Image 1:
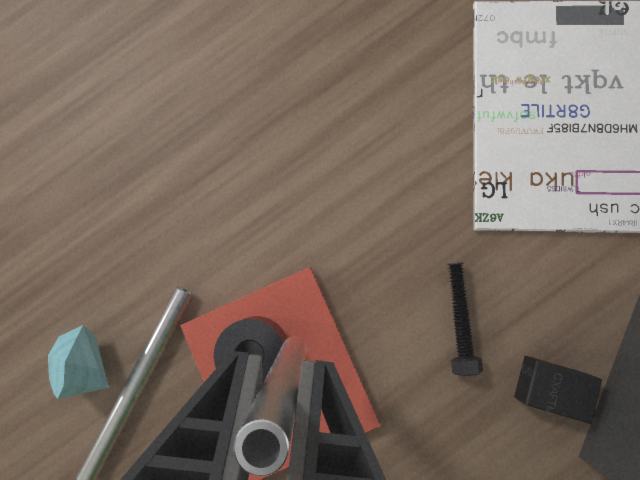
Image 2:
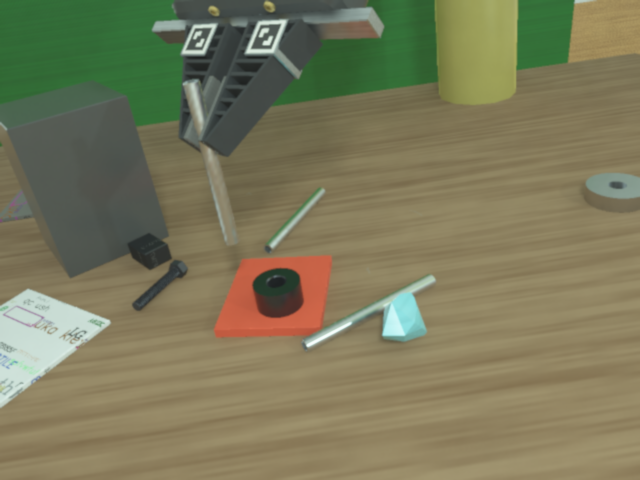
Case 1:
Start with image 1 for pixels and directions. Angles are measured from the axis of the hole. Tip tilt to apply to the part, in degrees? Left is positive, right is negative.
-2°

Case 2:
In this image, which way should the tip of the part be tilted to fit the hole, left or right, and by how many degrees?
Right, 2 degrees

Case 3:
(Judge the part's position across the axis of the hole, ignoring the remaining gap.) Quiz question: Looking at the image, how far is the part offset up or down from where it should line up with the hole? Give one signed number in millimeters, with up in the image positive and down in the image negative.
+5.7 mm

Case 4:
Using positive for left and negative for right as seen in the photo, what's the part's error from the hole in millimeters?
-17.4 mm

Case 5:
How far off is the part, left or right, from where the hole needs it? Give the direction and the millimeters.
17.4 mm right
